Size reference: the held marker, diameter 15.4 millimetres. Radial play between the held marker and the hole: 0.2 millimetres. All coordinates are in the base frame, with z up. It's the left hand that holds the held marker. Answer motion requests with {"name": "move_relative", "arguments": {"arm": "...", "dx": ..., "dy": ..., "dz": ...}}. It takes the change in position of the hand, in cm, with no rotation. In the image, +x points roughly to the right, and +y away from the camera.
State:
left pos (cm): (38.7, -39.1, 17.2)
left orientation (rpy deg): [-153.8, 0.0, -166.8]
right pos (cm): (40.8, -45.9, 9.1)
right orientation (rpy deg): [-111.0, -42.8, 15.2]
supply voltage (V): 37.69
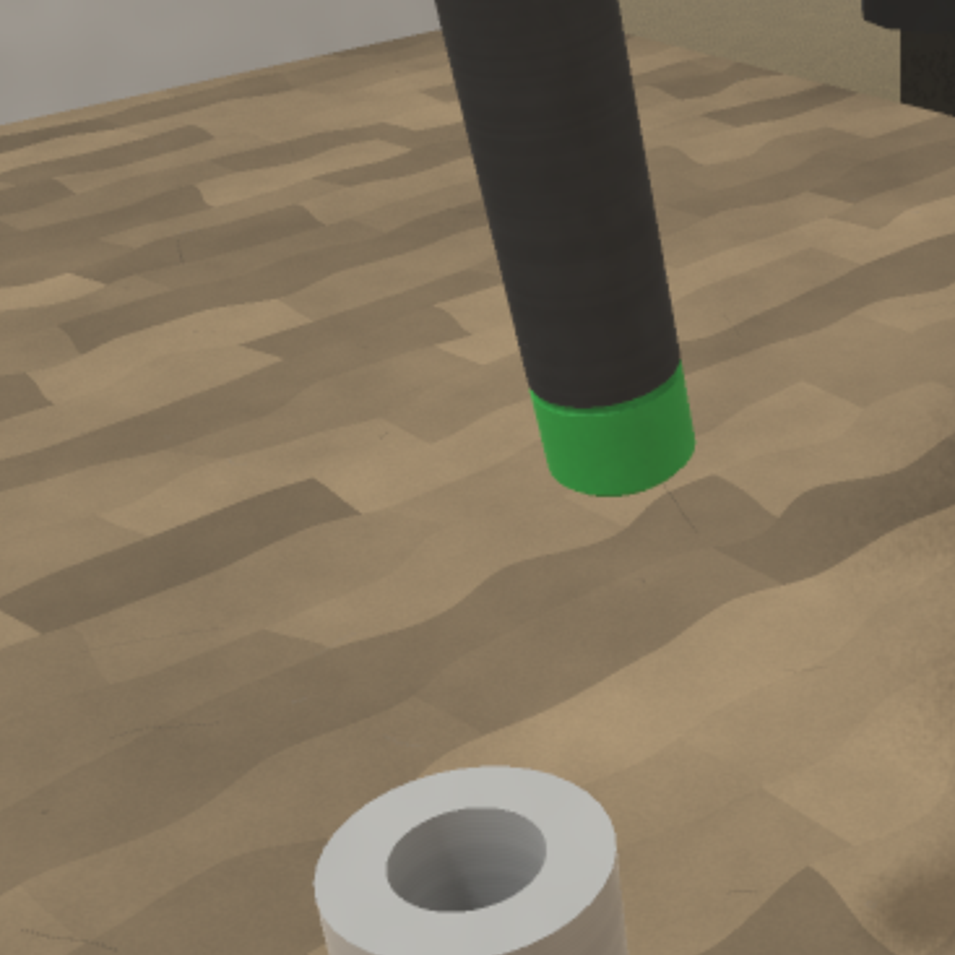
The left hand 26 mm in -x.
{"name": "move_relative", "arguments": {"arm": "left", "dx": -2.6, "dy": 0.0, "dz": 0.0}}

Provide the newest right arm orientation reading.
[-111.0, -42.8, 15.2]

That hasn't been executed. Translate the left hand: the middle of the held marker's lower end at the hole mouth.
{"name": "move_relative", "arguments": {"arm": "left", "dx": -1.7, "dy": -2.6, "dz": -3.0}}
